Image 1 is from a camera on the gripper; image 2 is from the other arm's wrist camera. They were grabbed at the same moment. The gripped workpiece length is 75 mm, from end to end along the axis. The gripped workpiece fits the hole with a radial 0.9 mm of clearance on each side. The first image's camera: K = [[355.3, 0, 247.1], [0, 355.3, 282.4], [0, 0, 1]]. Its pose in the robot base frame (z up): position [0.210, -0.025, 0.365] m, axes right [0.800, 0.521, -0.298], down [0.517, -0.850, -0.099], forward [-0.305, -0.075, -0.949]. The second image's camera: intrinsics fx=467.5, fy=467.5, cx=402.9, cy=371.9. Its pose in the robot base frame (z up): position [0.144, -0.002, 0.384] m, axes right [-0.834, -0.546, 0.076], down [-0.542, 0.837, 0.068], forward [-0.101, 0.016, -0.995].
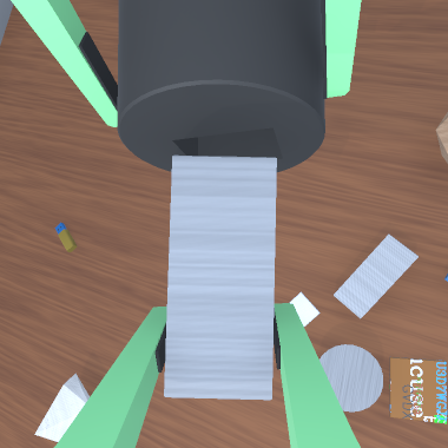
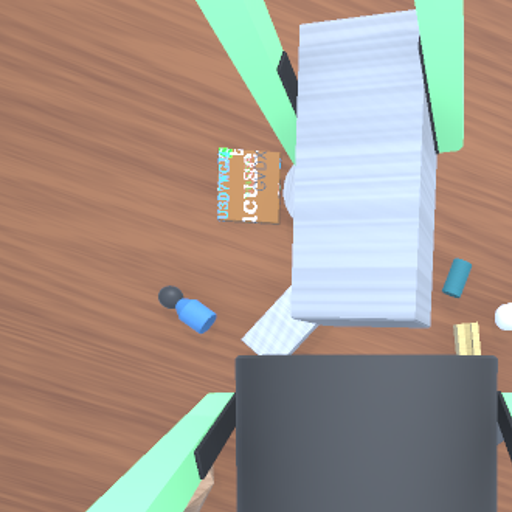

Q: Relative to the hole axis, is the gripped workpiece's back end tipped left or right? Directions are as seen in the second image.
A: right
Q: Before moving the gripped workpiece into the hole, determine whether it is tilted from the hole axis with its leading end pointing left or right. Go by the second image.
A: left
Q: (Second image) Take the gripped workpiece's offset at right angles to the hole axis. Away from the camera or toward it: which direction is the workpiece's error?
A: Toward the camera.
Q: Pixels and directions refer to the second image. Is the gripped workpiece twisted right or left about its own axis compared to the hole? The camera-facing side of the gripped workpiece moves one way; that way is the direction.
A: left
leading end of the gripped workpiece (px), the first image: (226, 169)
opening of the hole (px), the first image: (231, 150)
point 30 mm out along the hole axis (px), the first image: (231, 232)
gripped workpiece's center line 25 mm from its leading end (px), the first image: (225, 240)
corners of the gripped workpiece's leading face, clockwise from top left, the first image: (174, 155), (275, 157), (271, 180), (186, 179)
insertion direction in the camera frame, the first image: [-0.01, -1.00, 0.06]
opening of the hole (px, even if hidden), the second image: (365, 356)
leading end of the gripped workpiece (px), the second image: (364, 323)
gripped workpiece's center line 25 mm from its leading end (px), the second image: (367, 232)
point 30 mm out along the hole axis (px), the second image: (365, 250)
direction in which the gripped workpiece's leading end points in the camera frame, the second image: [-0.04, 1.00, 0.02]
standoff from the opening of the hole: 9 mm
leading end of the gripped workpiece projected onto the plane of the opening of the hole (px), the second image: (364, 356)
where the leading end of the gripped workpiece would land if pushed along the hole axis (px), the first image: (226, 144)
